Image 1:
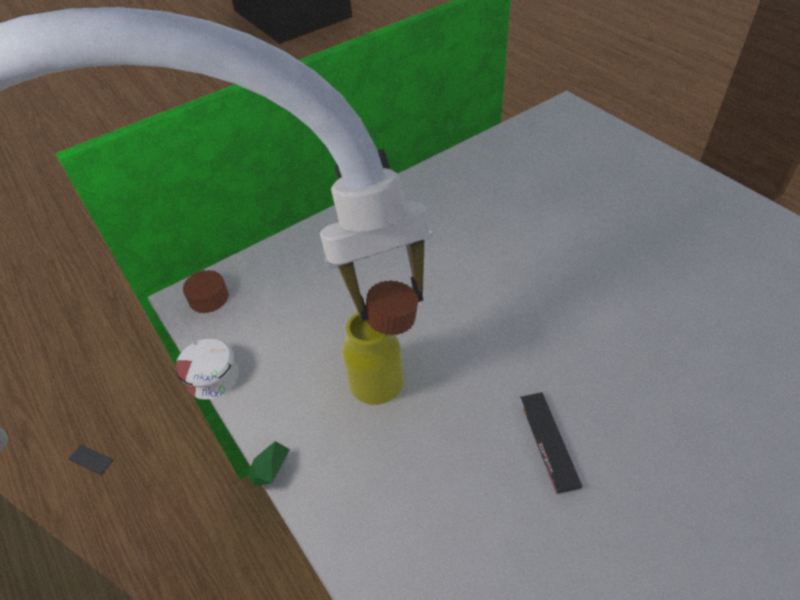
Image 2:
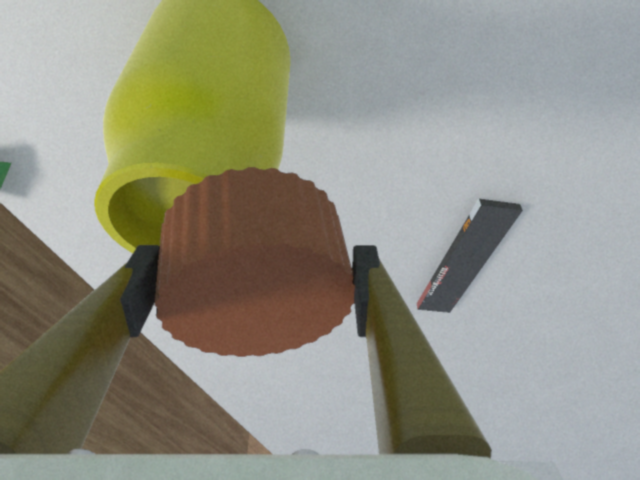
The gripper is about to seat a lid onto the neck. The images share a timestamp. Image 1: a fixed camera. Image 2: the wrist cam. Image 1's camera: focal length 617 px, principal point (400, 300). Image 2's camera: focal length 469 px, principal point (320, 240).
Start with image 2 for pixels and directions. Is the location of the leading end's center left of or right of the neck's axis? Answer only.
right
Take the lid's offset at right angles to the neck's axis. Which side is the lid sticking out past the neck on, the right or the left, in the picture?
right
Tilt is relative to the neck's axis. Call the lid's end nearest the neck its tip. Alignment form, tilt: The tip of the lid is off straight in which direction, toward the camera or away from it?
The tip is off straight by 3° away from the camera.
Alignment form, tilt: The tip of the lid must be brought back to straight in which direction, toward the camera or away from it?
The tip must be brought back 3° toward the camera.
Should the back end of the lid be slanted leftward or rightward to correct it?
It should be slanted leftward.
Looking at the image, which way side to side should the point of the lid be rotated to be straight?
Right
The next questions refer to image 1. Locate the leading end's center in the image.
(390, 316)
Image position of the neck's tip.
(368, 326)
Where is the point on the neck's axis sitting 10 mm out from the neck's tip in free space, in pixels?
(367, 320)
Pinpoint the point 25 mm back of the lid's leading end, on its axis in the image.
(392, 300)
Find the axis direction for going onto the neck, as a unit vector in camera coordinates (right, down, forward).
[0.06, 0.66, 0.75]
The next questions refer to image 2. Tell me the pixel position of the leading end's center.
(253, 234)
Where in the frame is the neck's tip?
(173, 223)
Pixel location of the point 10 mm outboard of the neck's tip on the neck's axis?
(167, 246)
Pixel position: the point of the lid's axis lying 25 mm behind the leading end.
(258, 297)
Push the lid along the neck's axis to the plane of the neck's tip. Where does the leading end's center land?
(254, 224)
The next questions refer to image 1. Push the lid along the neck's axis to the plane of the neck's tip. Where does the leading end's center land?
(390, 318)
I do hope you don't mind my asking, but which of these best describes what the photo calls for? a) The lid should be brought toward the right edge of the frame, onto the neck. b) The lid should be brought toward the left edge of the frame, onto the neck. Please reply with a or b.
b
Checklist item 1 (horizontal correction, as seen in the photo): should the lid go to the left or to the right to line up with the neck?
Left
